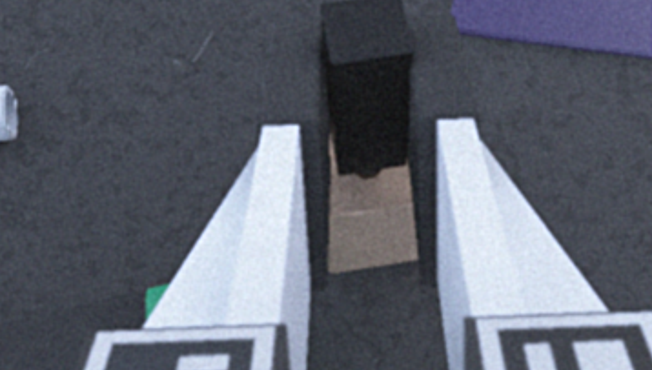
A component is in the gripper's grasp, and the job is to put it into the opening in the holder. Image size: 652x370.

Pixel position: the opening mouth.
(366, 165)
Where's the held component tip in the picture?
(367, 162)
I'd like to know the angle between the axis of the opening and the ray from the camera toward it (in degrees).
30 deg
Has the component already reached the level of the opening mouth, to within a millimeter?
Yes
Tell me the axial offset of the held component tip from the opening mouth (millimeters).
0.6 mm
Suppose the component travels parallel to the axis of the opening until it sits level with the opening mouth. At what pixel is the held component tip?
(367, 164)
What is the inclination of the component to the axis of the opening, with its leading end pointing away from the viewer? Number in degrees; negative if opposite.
0
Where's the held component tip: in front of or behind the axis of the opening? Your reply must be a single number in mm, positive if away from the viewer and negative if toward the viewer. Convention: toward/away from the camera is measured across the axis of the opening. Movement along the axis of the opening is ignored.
0.1
